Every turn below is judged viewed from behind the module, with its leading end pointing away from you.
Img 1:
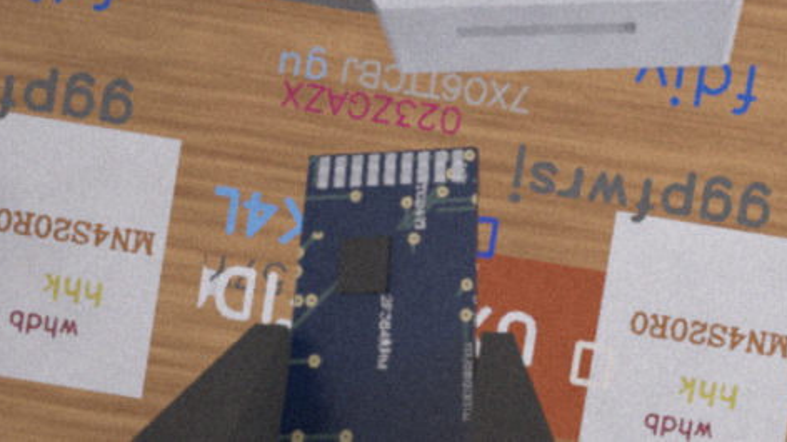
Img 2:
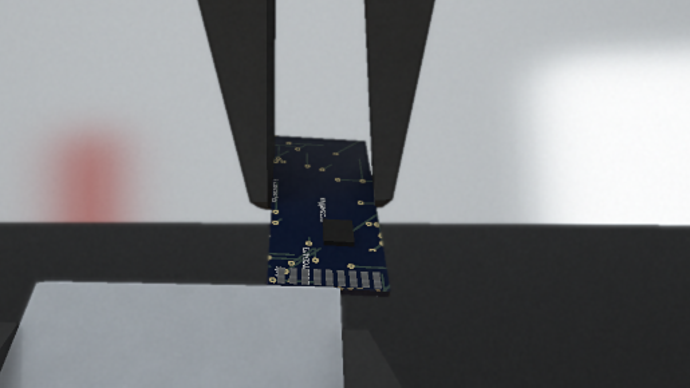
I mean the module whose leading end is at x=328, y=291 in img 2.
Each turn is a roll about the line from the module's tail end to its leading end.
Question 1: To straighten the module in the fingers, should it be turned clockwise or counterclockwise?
clockwise
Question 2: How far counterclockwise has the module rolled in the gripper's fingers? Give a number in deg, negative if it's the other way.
8
